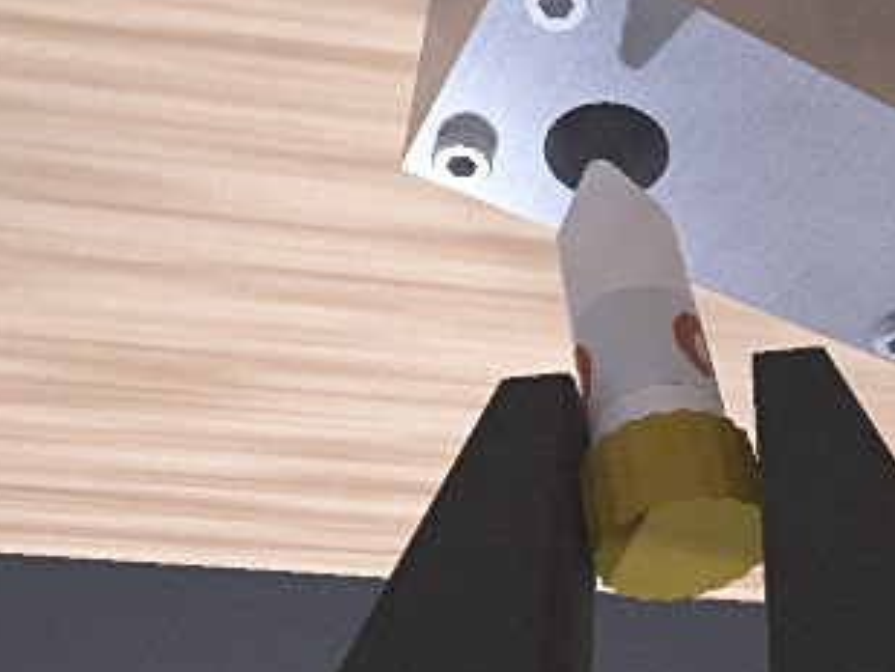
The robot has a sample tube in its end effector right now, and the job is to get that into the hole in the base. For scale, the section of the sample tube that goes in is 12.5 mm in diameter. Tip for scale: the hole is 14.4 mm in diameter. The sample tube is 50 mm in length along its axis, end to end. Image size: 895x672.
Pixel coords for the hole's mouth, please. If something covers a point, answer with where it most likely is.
(606, 152)
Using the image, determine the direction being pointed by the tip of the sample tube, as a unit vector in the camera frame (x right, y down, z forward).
[-0.18, -0.78, 0.60]
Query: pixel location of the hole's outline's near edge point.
(608, 102)
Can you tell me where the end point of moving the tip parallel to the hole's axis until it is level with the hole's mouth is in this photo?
(601, 131)
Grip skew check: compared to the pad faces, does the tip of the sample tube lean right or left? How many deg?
left, 10°
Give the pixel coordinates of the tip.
(599, 171)
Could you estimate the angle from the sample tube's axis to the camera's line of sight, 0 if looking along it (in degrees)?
40°
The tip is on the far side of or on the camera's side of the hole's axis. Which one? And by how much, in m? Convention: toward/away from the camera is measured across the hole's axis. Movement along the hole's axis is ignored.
camera's side, 0.0031 m
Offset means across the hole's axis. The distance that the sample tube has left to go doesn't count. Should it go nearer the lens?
No
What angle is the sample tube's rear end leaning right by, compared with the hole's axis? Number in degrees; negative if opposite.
+10
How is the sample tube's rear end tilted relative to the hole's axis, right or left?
right
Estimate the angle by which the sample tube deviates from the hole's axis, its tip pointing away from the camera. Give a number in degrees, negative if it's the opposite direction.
+4
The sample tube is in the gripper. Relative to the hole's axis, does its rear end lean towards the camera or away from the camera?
towards
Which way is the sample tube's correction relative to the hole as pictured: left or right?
Right
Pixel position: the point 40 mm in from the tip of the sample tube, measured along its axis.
(664, 461)
